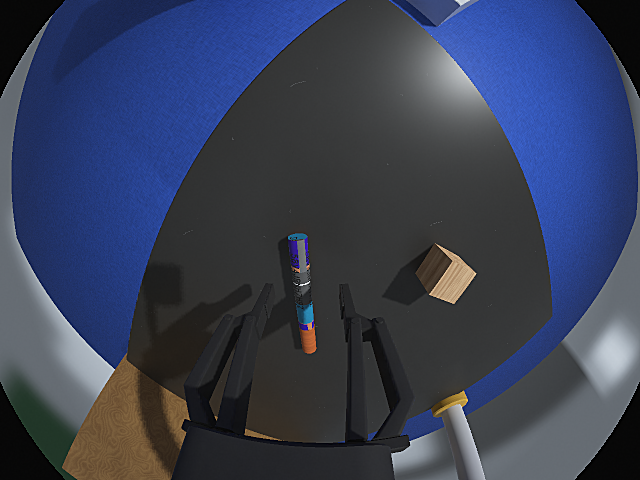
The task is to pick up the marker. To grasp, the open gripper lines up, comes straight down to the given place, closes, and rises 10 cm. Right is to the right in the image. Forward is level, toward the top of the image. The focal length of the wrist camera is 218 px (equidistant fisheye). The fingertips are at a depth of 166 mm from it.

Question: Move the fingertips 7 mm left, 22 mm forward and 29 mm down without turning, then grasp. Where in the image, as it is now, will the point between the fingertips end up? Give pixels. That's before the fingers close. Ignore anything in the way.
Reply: (300, 249)

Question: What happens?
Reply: It's held firmly, and lifts cleanly.
